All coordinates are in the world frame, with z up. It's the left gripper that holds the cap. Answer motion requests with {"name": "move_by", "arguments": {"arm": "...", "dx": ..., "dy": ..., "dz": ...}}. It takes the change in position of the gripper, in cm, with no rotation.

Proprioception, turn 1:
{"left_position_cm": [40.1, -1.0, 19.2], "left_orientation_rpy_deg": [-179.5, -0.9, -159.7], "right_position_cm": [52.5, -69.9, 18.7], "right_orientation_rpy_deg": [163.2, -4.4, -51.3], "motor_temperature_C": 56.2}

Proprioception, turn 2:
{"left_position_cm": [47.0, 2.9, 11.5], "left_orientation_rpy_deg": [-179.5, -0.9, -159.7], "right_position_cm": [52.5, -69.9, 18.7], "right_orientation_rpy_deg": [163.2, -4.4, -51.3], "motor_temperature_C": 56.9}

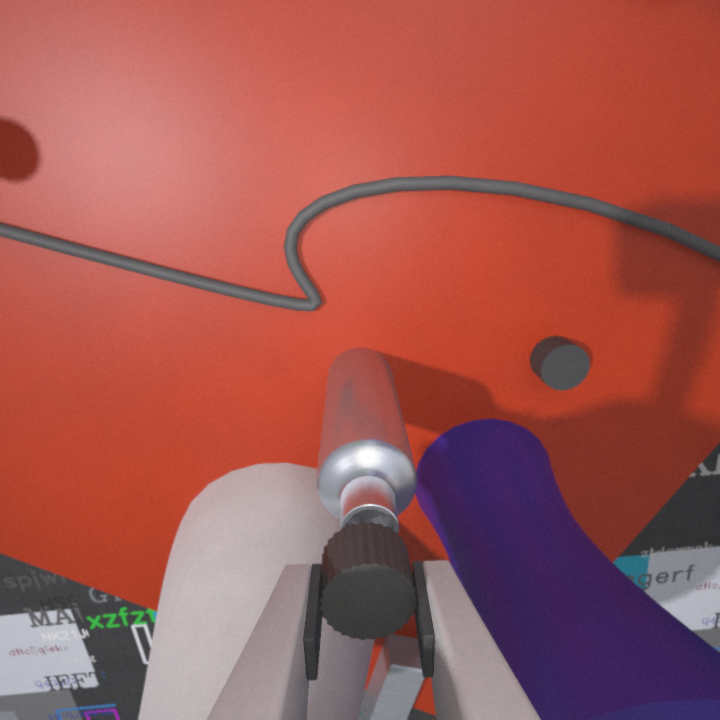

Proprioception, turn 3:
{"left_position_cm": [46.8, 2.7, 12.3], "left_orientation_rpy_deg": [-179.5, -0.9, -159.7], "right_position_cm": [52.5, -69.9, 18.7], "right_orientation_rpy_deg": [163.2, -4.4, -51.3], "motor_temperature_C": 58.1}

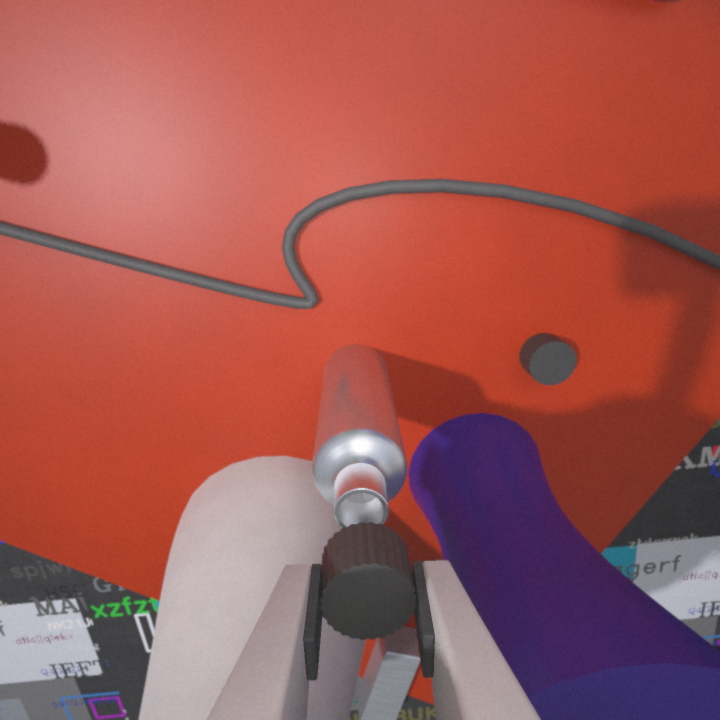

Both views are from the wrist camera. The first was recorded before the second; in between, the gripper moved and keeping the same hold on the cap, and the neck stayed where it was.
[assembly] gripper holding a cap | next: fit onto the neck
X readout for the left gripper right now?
46.8 cm
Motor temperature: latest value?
58.1 C
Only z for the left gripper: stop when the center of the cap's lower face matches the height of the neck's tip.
{"name": "move_by", "arguments": {"arm": "left", "dx": 0.0, "dy": 0.0, "dz": -1.3}}
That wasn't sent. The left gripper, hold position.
{"name": "move_by", "arguments": {"arm": "left", "dx": 0.0, "dy": 0.0, "dz": 0.0}}
